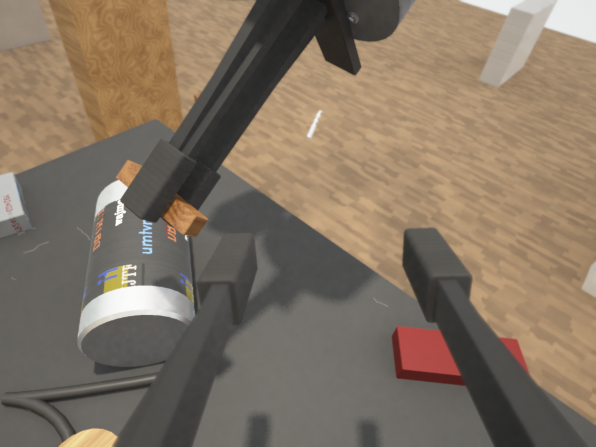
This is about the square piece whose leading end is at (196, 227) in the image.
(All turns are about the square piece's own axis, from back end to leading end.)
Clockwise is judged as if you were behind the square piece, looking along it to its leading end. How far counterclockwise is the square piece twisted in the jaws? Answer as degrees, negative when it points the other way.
0
